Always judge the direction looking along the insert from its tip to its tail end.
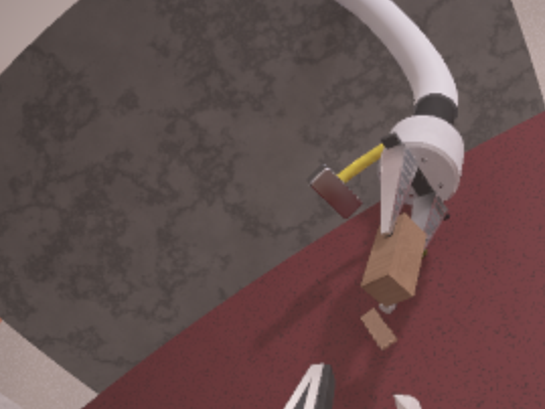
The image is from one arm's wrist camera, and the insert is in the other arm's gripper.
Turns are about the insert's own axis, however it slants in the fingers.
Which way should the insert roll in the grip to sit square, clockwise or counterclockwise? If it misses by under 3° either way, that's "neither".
clockwise
